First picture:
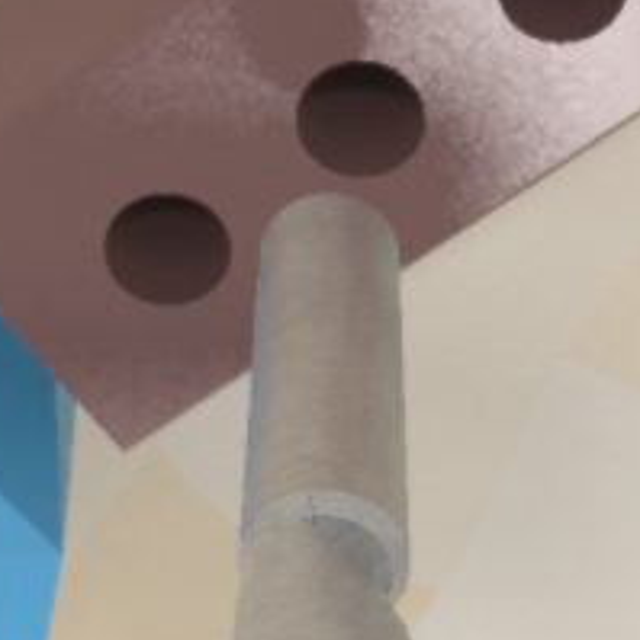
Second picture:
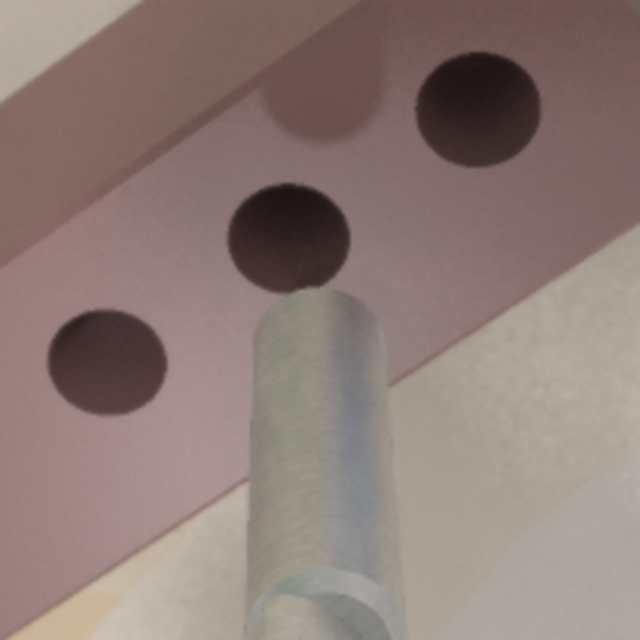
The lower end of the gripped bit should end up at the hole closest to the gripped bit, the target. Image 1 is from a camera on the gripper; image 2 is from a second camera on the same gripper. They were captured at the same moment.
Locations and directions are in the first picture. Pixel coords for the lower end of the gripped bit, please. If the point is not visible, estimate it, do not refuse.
(329, 248)

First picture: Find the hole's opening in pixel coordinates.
(360, 119)

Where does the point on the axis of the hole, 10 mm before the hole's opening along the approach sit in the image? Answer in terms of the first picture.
(362, 172)

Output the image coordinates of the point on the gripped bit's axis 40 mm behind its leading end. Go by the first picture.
(324, 553)

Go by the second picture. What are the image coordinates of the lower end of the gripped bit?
(318, 340)

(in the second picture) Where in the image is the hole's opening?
(288, 239)

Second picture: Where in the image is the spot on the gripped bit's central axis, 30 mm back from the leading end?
(323, 544)

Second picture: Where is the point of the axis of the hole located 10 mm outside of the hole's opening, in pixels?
(287, 290)

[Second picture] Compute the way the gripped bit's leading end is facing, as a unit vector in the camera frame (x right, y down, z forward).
[0.02, -0.32, 0.95]

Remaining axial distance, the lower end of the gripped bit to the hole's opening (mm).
21.1 mm

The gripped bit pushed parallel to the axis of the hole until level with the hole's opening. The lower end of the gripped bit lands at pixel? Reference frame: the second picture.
(317, 228)

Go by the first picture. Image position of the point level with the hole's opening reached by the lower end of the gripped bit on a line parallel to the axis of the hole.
(329, 131)

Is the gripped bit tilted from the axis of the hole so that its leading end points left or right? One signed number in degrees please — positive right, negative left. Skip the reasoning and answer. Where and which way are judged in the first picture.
0

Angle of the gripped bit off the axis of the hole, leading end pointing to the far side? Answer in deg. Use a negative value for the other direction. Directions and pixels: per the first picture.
0

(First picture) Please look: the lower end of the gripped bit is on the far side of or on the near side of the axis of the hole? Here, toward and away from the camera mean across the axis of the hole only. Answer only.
Far side

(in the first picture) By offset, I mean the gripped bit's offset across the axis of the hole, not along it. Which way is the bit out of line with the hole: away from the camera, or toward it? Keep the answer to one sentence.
It is out of line away from the camera.
